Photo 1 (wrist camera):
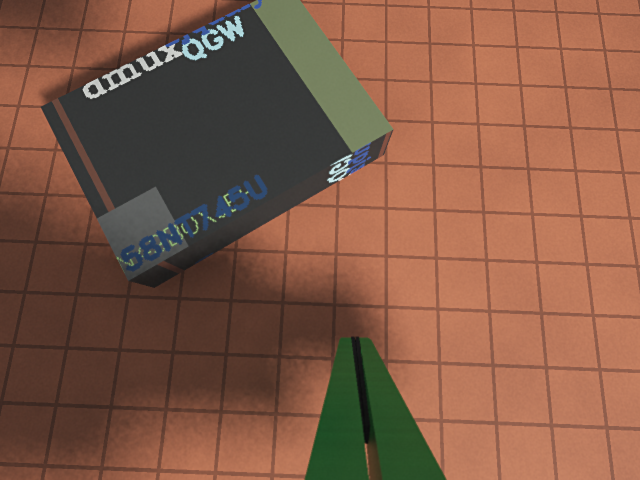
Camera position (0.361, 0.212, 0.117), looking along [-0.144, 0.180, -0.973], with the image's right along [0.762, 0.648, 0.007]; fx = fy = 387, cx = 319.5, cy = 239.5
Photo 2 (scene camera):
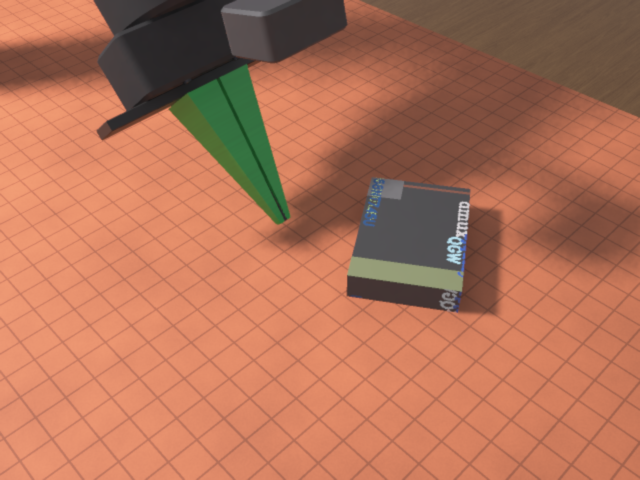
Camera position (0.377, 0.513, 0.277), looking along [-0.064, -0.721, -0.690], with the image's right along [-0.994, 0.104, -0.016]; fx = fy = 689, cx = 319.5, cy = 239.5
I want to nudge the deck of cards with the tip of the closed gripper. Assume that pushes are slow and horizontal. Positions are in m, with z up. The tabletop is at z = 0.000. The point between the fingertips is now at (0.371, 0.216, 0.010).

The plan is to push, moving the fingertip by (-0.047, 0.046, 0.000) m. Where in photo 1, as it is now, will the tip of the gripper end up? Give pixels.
(330, 122)

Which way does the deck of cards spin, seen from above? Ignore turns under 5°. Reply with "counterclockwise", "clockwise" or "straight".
counterclockwise
